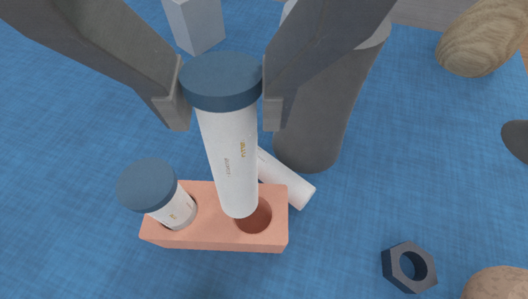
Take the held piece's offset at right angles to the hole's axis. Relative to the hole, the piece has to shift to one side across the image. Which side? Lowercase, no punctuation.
right
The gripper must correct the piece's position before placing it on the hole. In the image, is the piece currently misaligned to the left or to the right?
To the left
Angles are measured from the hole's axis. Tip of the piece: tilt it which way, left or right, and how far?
2.9° to the right
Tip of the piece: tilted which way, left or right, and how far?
2.9° to the left
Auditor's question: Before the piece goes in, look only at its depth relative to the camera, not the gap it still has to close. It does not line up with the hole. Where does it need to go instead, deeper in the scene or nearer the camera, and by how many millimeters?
Nearer the camera, 5.6 mm
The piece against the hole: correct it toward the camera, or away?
toward the camera
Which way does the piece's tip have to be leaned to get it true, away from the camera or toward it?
Away
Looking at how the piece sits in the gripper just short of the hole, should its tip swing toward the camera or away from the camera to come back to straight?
Its tip should swing 10.0° away from the camera.
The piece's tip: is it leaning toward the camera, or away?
toward
